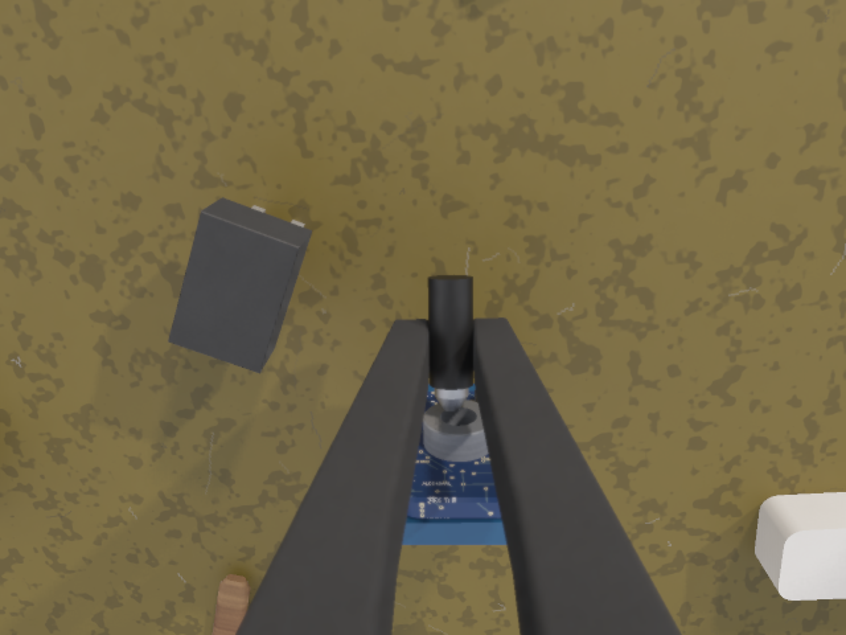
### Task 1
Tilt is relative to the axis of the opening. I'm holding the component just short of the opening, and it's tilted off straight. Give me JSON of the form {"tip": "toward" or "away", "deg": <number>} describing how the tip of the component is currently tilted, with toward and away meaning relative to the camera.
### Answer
{"tip": "toward", "deg": 12}
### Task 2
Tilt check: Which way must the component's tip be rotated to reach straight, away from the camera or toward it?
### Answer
The tip must be rotated 12° away from the camera.
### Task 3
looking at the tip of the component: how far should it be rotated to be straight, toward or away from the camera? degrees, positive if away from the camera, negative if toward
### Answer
+12°
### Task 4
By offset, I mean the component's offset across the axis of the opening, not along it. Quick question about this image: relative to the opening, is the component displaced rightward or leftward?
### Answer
It's displaced leftward.
